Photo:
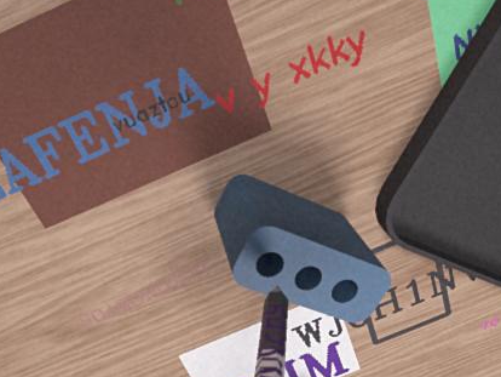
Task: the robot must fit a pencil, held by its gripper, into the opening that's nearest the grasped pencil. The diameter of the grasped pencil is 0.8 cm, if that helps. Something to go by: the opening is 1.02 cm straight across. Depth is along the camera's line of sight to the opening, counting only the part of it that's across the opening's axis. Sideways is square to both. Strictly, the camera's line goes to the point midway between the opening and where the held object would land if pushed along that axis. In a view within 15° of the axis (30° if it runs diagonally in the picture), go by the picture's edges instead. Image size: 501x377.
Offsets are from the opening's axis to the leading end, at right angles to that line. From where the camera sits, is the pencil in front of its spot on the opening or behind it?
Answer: behind
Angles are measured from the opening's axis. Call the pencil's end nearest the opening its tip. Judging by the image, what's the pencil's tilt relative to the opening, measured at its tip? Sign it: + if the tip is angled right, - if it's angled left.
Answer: 13°
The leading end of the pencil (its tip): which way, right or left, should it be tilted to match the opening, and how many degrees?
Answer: Left, 13°
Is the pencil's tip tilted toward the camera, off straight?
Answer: No.
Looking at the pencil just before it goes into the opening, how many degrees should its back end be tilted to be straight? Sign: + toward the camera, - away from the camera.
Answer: -10°
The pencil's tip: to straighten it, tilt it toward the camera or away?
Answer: Toward, by 10°.
